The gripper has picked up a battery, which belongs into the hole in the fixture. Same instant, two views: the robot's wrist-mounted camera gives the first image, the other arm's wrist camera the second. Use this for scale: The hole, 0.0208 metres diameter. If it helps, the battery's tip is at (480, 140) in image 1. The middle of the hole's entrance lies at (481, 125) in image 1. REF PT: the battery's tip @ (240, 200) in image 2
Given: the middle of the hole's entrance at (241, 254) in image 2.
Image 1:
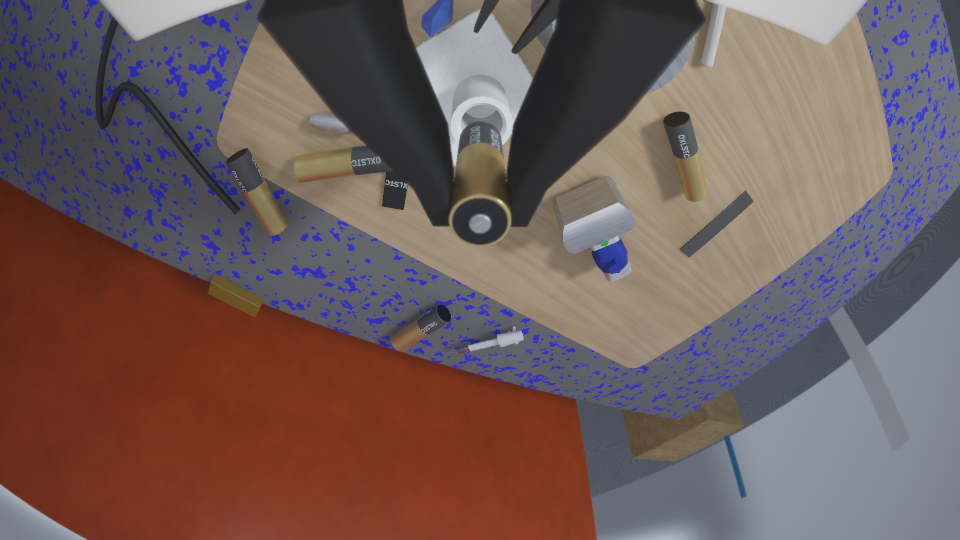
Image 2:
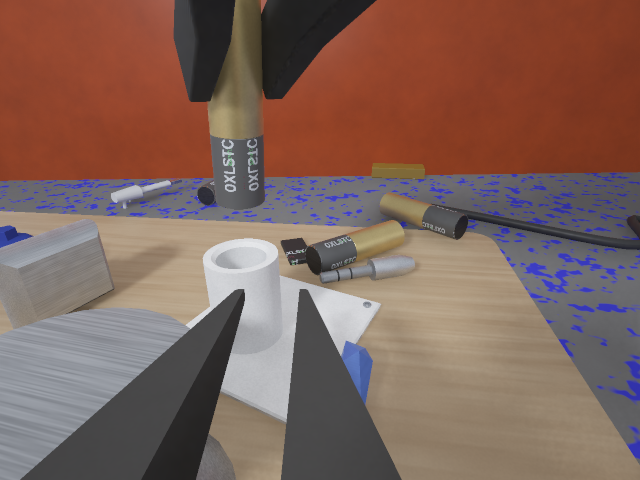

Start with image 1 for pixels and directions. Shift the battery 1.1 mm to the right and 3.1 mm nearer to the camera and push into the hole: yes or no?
No. That move goes the wrong way. Swing the battery's back end 4 deg further from the camera, pivoting on its tip. Move the battery 1.1 mm to the right and 3.1 mm further from the camera. Then guide it straight in.

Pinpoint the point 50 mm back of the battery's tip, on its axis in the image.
(480, 197)

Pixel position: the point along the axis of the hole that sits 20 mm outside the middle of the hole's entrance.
(483, 142)

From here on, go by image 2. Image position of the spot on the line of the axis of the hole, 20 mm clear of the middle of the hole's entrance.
(235, 208)

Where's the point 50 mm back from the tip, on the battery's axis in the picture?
(232, 52)

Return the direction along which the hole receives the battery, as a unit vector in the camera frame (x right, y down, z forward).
[0.02, 0.90, 0.43]

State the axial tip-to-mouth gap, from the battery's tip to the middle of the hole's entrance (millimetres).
24.1 mm

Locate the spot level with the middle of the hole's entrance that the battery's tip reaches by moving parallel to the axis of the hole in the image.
(246, 256)

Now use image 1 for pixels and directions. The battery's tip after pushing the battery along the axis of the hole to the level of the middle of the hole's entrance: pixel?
(479, 119)

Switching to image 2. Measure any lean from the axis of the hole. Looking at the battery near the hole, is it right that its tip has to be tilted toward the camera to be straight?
Yes

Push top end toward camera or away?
away

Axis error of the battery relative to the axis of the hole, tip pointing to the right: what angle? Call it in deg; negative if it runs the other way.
-3
